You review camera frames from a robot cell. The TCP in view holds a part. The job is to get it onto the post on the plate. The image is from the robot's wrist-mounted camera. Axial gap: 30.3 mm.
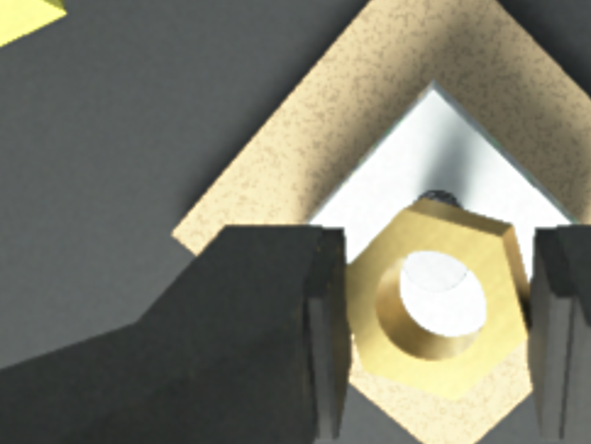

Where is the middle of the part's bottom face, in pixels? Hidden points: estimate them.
(449, 286)

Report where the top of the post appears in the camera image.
(436, 260)

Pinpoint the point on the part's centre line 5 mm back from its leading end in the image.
(438, 298)

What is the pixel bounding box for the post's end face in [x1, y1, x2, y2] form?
[401, 226, 470, 292]

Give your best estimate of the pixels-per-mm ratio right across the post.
7.2

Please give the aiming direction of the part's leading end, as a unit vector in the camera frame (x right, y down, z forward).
[0.23, -0.26, 0.94]

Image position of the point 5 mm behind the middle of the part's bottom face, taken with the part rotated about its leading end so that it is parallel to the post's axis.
(450, 303)

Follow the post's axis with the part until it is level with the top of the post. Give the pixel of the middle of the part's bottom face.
(446, 216)

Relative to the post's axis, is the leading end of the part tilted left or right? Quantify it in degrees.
13.1° right

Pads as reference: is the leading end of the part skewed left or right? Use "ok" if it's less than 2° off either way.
Right

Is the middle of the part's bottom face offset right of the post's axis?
Yes

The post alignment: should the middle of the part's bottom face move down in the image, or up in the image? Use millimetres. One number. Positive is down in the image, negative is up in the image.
+6.2

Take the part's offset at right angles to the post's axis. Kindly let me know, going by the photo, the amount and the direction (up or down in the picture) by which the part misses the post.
Up, 6.2 mm

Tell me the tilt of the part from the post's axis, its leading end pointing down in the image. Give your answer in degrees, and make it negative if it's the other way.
+5.0

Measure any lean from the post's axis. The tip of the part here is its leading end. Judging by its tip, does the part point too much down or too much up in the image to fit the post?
down
